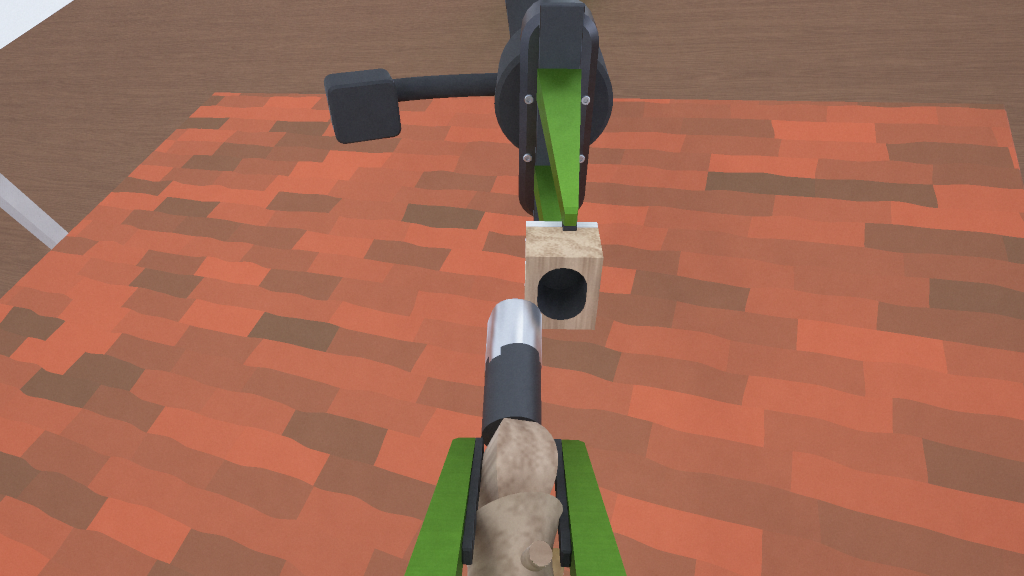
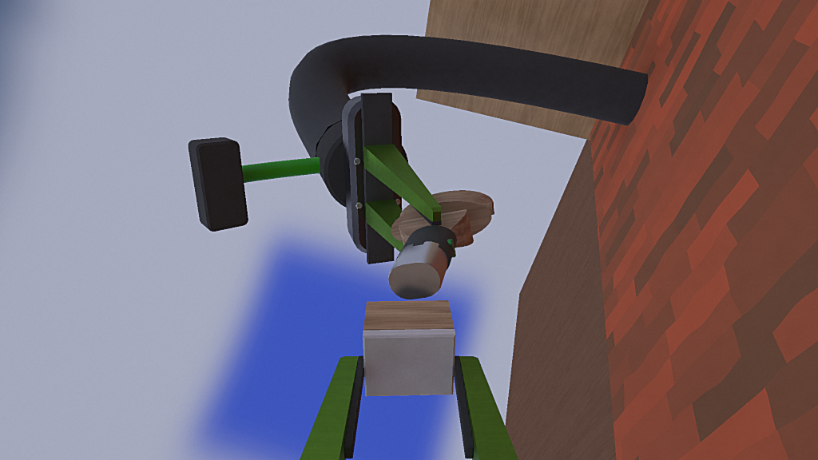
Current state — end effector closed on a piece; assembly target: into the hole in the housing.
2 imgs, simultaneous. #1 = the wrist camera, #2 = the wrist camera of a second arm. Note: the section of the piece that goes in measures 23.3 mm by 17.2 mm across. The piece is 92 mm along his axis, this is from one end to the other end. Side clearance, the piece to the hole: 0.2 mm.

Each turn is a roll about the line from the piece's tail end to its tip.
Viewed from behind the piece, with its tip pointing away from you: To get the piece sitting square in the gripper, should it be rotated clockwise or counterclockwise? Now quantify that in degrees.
Counterclockwise, 15.0°
